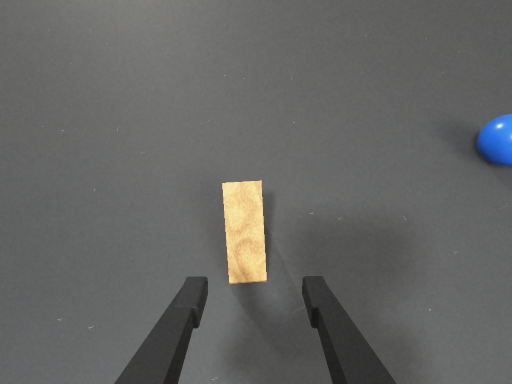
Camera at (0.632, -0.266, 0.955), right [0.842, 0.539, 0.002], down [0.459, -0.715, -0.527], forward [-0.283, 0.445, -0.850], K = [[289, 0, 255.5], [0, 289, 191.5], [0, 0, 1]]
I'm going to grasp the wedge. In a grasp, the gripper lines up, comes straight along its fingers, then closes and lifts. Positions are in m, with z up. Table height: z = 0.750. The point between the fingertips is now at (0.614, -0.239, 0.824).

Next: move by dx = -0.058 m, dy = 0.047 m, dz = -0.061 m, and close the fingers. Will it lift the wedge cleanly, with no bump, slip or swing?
No
